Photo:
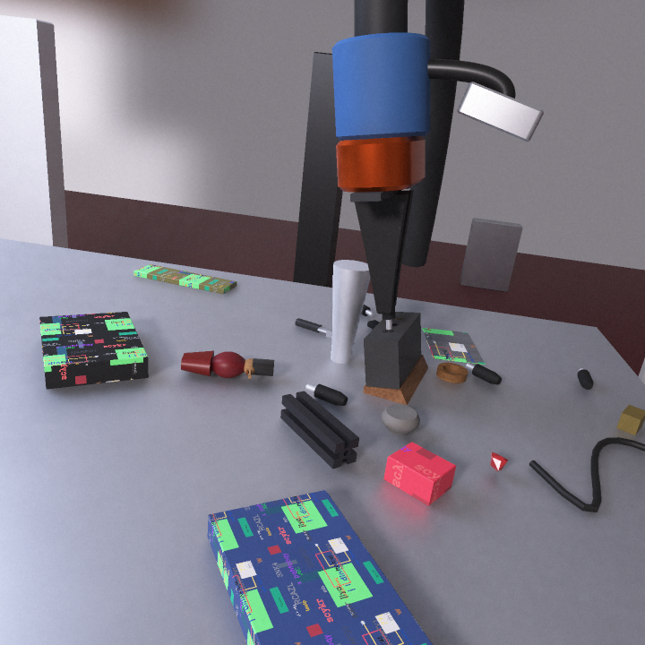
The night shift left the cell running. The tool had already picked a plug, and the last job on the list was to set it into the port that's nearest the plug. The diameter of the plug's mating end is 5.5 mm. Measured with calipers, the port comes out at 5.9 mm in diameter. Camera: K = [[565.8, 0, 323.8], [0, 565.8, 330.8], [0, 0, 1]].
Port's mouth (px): (388, 331)
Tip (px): (389, 329)
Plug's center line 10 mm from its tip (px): (388, 318)
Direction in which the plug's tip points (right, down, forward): [0.08, 0.95, 0.30]
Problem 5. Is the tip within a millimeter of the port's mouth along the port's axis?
Yes
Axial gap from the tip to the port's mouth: 0.2 mm
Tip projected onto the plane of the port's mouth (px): (389, 329)
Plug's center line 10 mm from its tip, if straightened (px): (389, 318)
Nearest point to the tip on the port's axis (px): (388, 331)
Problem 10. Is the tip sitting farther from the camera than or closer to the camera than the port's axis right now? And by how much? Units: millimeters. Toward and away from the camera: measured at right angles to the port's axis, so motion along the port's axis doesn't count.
Hard to tell from this view: somewhere between 5.0 mm closer and 7.0 mm farther. A closer look or another angle would help.
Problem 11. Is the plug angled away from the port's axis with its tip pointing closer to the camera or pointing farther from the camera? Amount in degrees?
Unclear from this view: probably between 9 deg closer and 31 deg farther. I'd look again from closer, or from another side.
